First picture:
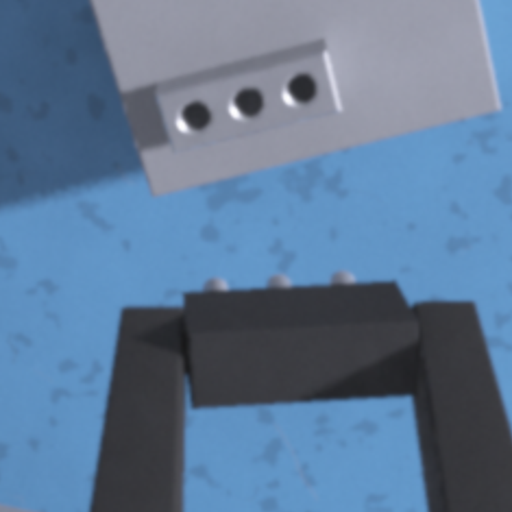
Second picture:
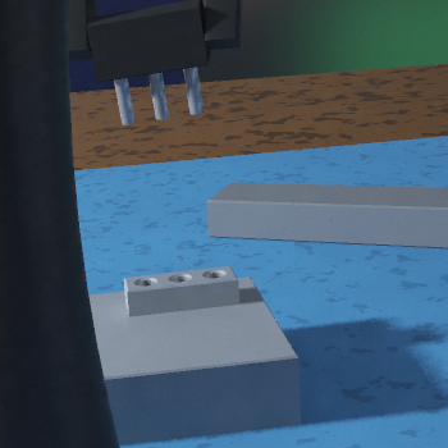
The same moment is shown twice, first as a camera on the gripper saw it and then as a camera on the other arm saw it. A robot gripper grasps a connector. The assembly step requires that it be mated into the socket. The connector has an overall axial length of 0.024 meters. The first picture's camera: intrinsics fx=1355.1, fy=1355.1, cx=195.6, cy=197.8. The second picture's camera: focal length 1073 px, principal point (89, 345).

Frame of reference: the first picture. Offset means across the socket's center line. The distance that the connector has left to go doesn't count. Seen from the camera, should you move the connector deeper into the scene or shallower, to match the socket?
Shallower
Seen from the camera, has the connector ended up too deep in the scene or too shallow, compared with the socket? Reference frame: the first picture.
Too deep
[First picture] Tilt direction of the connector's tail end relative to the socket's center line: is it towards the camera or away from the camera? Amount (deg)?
Towards, 5.0 degrees
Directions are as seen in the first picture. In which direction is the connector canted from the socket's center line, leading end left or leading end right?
Left
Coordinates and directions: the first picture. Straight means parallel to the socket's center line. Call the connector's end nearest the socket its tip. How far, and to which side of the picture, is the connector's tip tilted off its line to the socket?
5.1° to the left
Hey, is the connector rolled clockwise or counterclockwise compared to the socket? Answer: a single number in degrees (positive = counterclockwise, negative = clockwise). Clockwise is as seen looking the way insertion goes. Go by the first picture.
-13.8
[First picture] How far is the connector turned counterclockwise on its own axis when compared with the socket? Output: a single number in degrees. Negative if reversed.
-13.8
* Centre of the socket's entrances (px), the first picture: (248, 103)
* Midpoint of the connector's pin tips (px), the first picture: (278, 285)
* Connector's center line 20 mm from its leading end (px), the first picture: (299, 351)
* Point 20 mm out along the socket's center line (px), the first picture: (250, 153)
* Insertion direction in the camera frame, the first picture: [0.02, -0.39, 0.92]
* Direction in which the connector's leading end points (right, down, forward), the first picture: [-0.06, -0.30, 0.95]
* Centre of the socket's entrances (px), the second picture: (179, 277)
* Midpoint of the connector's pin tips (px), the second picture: (162, 117)
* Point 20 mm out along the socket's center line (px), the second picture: (174, 194)
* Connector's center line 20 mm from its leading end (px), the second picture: (147, 30)
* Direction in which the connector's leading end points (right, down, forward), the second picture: [0.20, 0.87, 0.45]
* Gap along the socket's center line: 34.8 mm
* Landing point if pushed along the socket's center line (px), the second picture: (172, 261)
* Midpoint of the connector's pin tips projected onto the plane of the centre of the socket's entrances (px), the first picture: (270, 181)
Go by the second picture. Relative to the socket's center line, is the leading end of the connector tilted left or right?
Right
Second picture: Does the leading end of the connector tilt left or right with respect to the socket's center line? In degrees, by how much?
Right, 5.5 degrees
